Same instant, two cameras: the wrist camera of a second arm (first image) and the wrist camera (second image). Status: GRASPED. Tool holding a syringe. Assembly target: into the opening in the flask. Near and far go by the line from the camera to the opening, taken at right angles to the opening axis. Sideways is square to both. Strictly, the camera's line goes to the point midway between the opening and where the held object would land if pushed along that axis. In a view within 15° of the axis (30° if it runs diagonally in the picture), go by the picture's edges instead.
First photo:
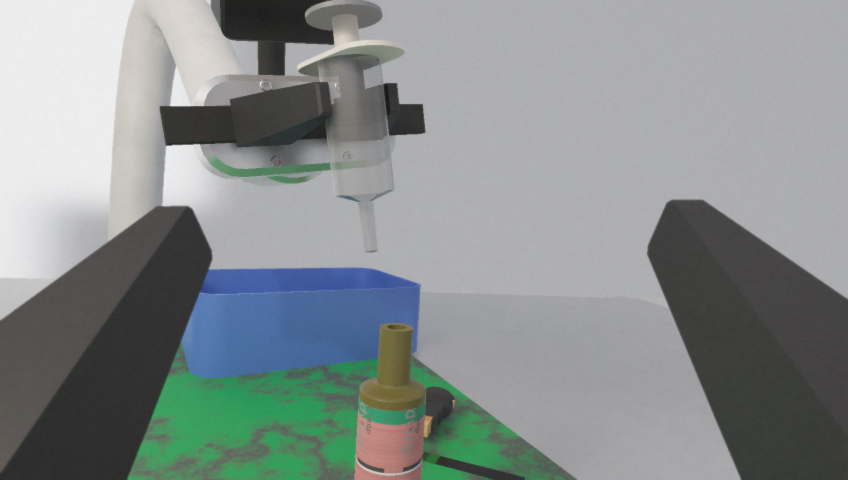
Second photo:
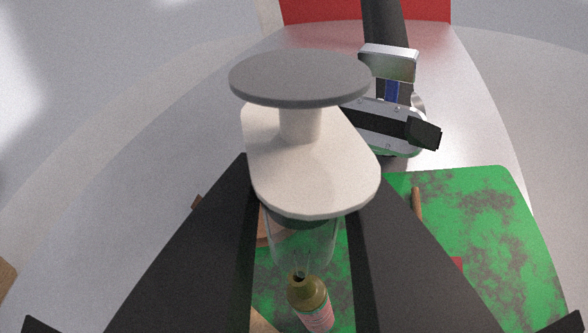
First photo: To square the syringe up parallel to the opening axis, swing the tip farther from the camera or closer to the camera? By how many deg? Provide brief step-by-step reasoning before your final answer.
If it were straight, the syringe would be seen about 85° from end-on
It's seen about 81° from end-on
Its top leans 85 - 81 = 4° closer to the camera, so its tip points farther from the camera
So: Closer, 4°
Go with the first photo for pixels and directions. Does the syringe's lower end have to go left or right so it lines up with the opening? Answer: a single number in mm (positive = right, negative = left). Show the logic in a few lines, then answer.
Tip at (371, 251), opening at (396, 327)
Gap along the axis ≈ 26.7 mm
Pushed straight in, it lands at (367, 321)
Its miss has a component of 29.3 px left
Scale that way ≈ 2.69 px/mm
Offset = 29.3 / 2.69 = 10.9 mm
So: +10.9
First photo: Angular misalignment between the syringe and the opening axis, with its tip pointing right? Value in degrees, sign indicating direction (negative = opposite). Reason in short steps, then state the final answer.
Tip at (371, 251)
50 mm back along its center line: (355, 115)
If it were straight, that would be at (378, 117)
The difference has a component of 22.5 px left
At about 2.76 px/mm, that's 22.5 / 2.76 = 8.2 mm
Its top leans asin(8.2 / 50) = 9° that way, so its tip points right
So: +9
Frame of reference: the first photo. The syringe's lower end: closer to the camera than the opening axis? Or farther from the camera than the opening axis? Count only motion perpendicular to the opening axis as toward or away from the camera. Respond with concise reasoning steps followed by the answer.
The first photo: tip at (371, 251), opening at (396, 327)
The second photo: tip at (302, 273), opening at (298, 276)
Let g be the gap along the axis, d the offset away from the first photo's camera, and s the offset to the right in the first photo
s ≈ -10.9 mm
In the first photo it looks 27.5 mm out along the axis: 0.97 g + 0.25 d + 0.01 s = 27.5
In the second photo it looks 1.9 mm across the axis (right is positive): -0.75 d - 0.66 s = 1.9
Solving: g = 26.6 mm, d = 7.1 mm
So: Farther
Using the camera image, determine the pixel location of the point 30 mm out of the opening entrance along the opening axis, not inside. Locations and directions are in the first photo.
(401, 245)
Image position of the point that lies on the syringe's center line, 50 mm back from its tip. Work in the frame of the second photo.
(301, 194)
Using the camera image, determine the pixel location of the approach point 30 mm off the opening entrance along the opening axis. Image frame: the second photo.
(285, 248)
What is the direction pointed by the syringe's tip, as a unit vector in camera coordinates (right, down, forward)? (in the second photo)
[0.01, 0.73, 0.69]
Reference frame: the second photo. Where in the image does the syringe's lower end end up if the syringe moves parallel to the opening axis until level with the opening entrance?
(311, 294)
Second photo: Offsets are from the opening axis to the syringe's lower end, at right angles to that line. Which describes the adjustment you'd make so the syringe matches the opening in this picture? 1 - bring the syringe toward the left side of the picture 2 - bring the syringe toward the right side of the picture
1
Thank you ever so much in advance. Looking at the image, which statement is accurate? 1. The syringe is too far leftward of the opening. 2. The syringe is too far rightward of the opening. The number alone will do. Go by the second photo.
2
